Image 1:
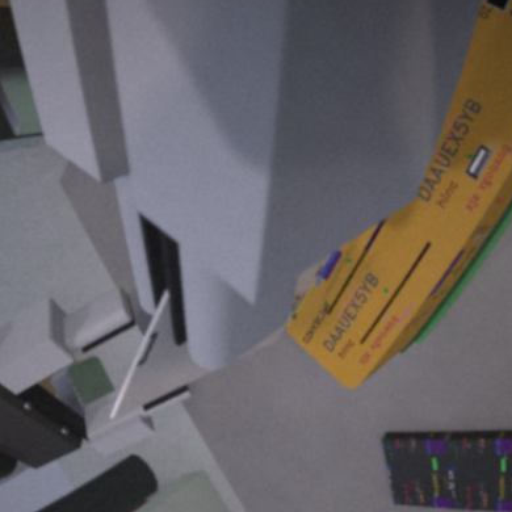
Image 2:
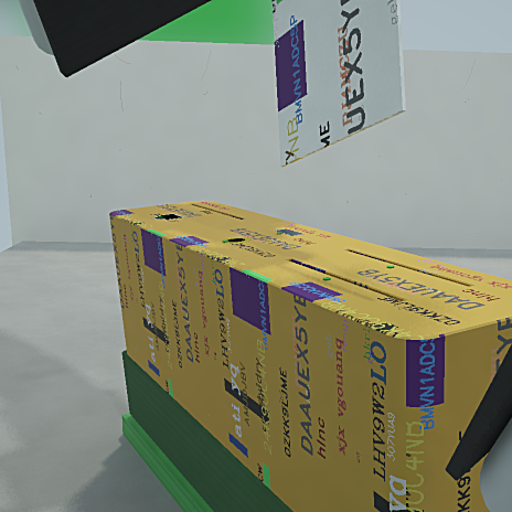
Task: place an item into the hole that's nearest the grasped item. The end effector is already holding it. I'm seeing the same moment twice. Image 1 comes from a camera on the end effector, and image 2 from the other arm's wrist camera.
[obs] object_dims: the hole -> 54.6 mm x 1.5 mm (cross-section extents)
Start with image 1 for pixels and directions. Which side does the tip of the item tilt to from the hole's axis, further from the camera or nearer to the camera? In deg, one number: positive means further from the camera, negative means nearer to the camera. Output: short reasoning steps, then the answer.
If it were straight, the item would be seen about 34° from end-on
It's seen about 16° from end-on
Its back end leans 34 - 16 = 18° nearer to the camera, so its tip points further from the camera
Answer: 18
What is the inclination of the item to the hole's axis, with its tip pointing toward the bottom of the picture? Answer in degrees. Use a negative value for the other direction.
3
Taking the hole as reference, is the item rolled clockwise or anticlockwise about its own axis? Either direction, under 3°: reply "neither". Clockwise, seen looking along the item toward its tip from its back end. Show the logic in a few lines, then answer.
Across its tip, its midline runs from (277, 336) to (353, 217)
Matched to the hole, that would run from (276, 335) to (354, 218)
So it's rolled about 1° anticlockwise
Answer: neither
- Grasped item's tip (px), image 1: (314, 279)
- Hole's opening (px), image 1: (356, 266)
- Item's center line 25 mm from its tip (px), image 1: (291, 282)
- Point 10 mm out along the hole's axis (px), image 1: (345, 269)
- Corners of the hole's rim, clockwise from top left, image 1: (385, 212), (388, 214), (329, 313), (327, 311)
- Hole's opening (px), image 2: (339, 277)
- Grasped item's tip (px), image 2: (335, 142)
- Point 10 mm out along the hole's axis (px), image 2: (338, 239)
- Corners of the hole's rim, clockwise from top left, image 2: (288, 260), (292, 259), (404, 298), (399, 300)
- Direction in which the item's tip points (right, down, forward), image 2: [0.05, 1.00, -0.01]
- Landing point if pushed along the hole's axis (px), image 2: (339, 277)
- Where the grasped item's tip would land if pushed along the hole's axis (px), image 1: (357, 266)
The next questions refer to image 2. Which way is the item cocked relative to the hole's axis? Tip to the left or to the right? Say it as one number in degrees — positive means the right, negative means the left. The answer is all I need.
1
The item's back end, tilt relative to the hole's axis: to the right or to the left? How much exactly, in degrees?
Left, 1°
